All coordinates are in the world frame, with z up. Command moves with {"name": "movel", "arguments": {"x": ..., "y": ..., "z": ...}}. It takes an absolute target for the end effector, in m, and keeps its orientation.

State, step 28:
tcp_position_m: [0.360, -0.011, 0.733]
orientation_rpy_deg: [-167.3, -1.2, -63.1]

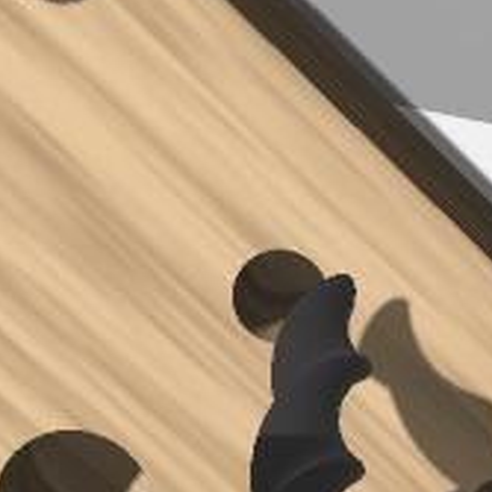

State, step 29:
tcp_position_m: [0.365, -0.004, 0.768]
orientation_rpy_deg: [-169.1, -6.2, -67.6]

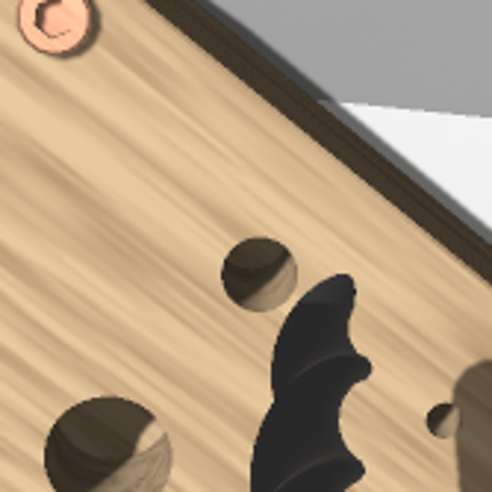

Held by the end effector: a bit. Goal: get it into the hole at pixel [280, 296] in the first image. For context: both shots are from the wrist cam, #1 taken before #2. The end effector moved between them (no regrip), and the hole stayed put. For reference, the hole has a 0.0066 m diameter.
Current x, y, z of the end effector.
[0.365, -0.004, 0.768]
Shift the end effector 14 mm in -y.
{"name": "movel", "arguments": {"x": 0.365, "y": -0.018, "z": 0.768}}
